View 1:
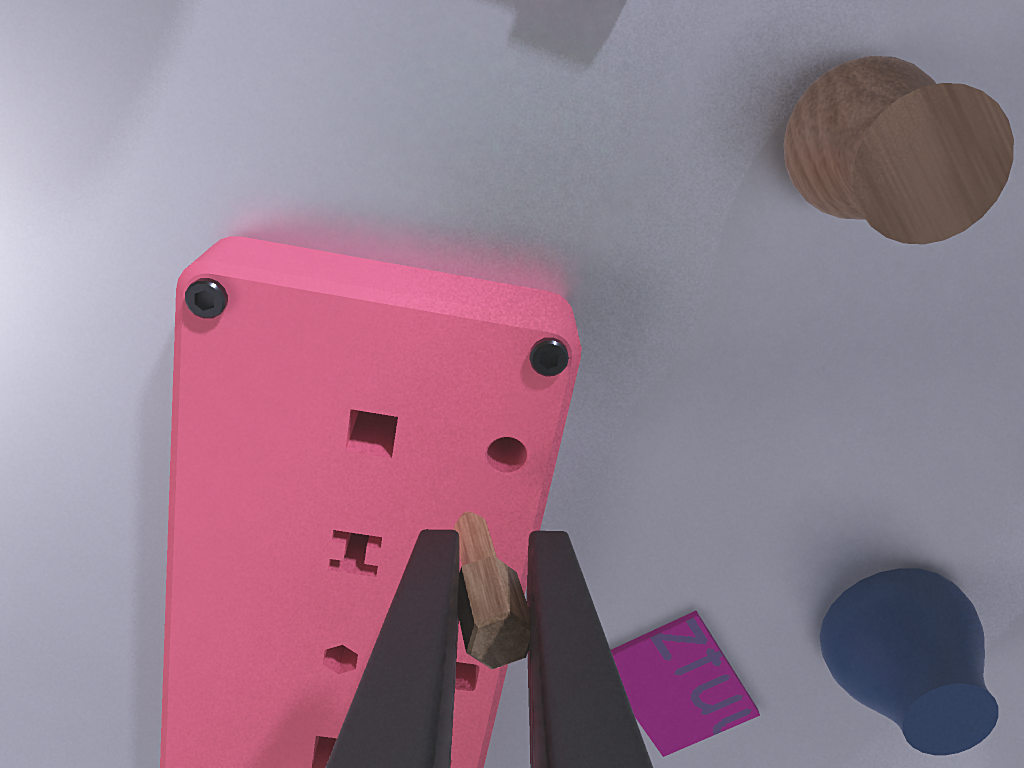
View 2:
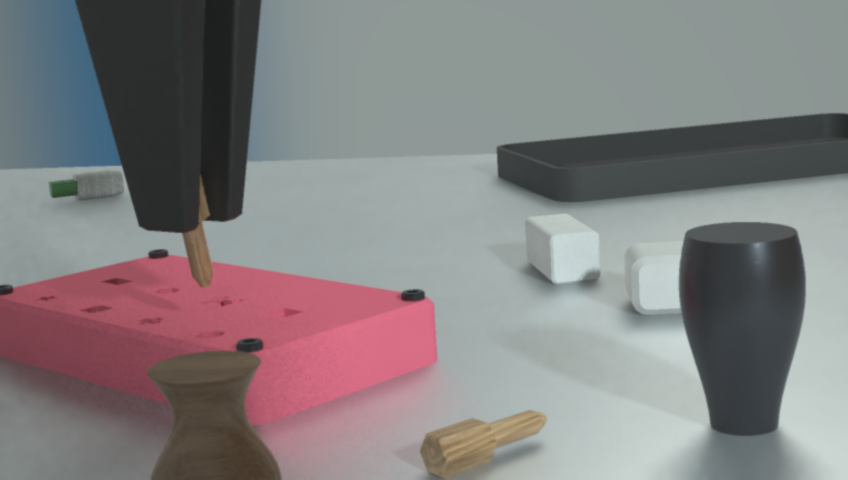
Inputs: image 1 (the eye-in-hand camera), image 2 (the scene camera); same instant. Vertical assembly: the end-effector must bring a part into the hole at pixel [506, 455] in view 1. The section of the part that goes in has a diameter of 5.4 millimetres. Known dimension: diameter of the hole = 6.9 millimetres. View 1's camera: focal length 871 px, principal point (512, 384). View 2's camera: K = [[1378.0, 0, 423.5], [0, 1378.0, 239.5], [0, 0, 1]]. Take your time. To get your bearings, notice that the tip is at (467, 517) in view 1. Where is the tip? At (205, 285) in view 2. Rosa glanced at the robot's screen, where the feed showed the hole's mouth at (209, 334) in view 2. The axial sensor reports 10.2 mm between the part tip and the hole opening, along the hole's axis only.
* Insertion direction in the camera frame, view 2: [0.06, 0.98, 0.19]
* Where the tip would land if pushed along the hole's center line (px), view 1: (469, 485)
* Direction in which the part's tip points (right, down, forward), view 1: [-0.19, -0.40, 0.90]
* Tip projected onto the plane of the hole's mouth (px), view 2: (209, 325)
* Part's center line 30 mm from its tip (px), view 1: (500, 639)
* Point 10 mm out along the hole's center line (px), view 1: (507, 485)
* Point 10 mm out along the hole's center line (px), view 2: (205, 294)
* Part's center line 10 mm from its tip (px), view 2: (196, 248)
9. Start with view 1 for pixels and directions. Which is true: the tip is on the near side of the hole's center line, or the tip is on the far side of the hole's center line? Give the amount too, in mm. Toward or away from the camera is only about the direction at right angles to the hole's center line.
Far side, 6.1 mm
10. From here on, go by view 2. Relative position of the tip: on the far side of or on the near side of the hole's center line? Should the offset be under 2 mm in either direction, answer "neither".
Far side
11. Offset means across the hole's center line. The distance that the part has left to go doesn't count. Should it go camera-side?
Yes.
